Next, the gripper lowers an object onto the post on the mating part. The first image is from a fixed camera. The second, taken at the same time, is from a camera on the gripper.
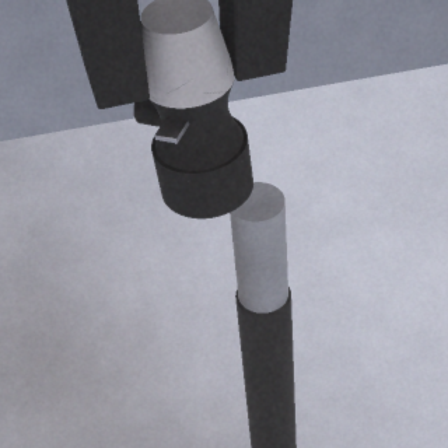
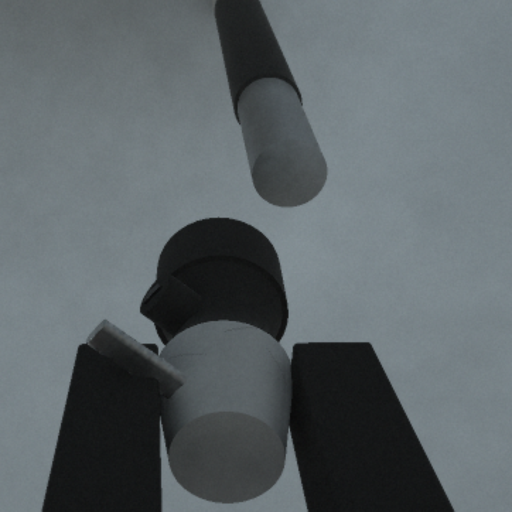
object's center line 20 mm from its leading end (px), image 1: [192, 101]
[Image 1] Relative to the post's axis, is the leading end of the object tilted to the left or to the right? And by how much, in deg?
right, 2°
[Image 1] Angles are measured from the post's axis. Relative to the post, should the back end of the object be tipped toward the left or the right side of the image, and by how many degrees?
Toward the right side, 2 degrees
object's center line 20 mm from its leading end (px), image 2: [222, 355]
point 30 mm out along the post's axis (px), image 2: [322, 279]
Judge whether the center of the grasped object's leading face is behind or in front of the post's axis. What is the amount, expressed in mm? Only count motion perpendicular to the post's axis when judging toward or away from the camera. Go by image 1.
in front, 11 mm
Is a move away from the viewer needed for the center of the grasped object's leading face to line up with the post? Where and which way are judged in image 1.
yes
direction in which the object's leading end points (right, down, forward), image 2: [0.04, -0.37, 0.93]
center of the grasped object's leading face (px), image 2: [218, 271]
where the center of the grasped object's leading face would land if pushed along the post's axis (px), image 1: [214, 243]
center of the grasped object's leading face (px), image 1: [207, 187]
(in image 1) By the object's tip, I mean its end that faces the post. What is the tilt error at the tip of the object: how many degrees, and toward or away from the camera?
2° toward the camera
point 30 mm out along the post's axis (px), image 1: [248, 84]
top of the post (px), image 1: [256, 201]
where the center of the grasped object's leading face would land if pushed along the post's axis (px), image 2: [213, 220]
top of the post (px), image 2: [289, 174]
